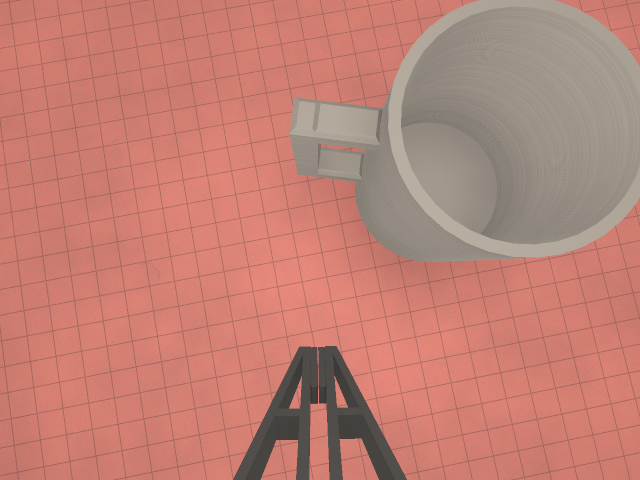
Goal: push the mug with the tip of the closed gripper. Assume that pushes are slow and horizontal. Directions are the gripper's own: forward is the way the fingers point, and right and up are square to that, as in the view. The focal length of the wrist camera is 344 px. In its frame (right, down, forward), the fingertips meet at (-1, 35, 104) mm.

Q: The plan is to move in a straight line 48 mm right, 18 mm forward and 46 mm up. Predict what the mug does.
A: It slides, and turns counterclockwise by about 15° (seen from above).

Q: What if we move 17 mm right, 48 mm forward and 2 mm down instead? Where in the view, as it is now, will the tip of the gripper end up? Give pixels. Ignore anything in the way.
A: (356, 291)

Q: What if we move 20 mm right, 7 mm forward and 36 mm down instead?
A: (375, 430)

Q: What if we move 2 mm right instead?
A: (324, 354)

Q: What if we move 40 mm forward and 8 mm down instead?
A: (317, 312)

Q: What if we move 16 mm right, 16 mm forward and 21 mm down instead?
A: (362, 376)

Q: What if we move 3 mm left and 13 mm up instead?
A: (307, 317)

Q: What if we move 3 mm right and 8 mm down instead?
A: (327, 376)

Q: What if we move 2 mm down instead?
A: (318, 361)
